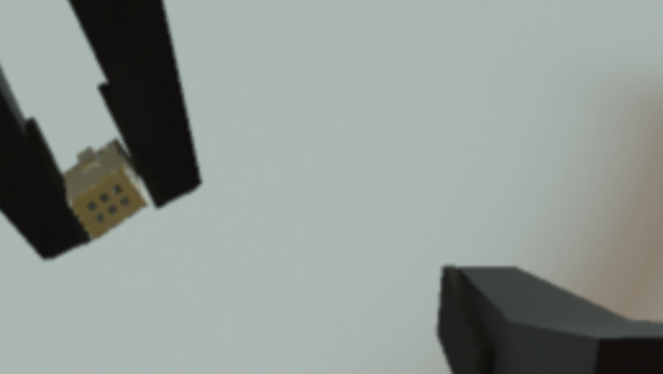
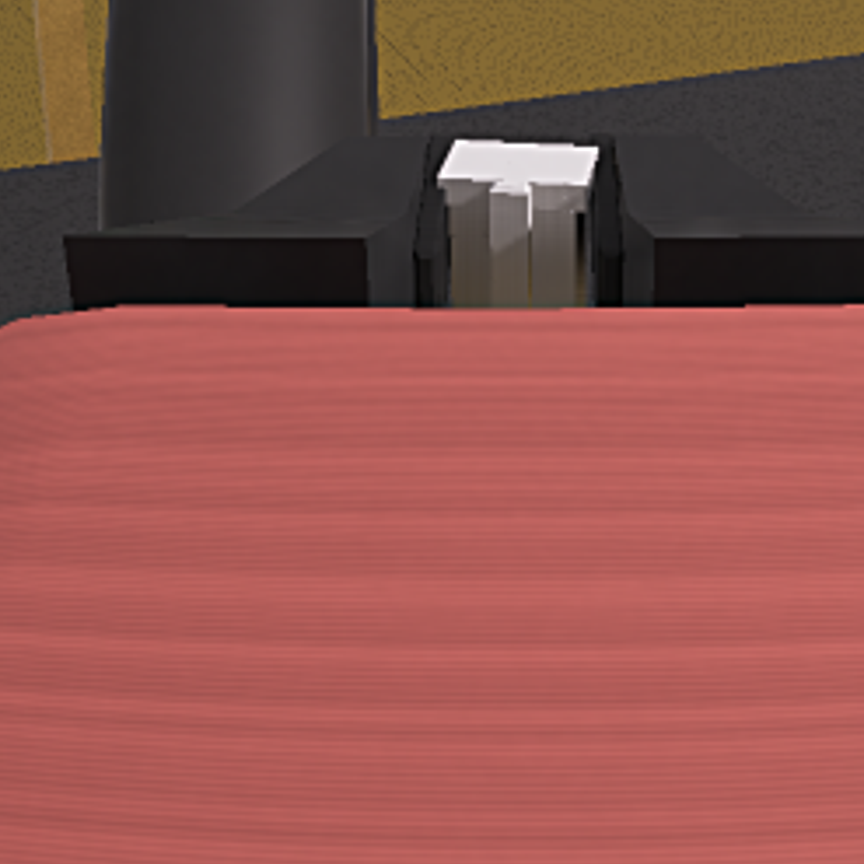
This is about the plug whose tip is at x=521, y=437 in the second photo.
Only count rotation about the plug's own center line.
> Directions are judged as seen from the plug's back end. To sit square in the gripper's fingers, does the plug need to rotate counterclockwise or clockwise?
counterclockwise

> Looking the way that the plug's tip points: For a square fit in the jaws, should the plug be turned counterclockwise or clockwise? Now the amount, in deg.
counterclockwise, 8.0°

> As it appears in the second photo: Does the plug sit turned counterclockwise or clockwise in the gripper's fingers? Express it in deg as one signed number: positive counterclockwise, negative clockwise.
-8.0
